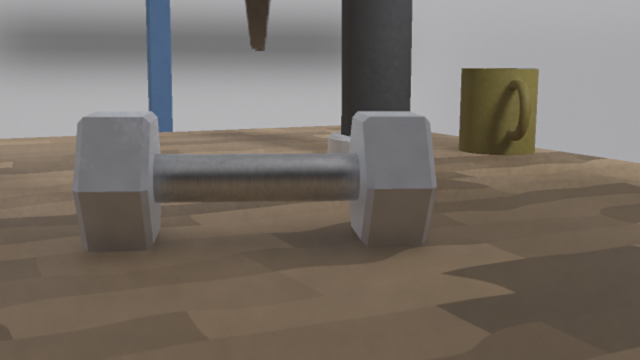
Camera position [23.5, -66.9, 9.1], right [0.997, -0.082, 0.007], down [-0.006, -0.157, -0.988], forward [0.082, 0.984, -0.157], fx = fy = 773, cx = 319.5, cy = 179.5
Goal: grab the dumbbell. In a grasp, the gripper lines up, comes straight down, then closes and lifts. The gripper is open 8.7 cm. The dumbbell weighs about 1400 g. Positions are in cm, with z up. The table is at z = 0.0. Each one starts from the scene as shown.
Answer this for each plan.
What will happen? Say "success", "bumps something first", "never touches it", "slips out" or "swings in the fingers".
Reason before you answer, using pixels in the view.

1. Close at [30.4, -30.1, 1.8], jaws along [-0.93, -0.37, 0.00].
Open fingertips: [318, 216] and [469, 202]
Their height above the table: 1.8 cm
Way in: clear.
The fingers overlap it by 4.5 cm from their tips.
Width at the pads: 3.8 cm
Once gripped, the pads press on it about 20° from head-on.
Weight: about 1400 g
Center of mass: [257, 177], 6.9 cm horizontally from the middle of where it's gripped
That's more twist than the pads can resist.
Answer: swings in the fingers

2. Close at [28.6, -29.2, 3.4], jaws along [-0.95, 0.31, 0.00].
Open fingertips: [275, 171] and [447, 178]
Their height above the table: 3.4 cm
Way in: a finger hits the dumbbell at [273, 156].
Answer: bumps something first
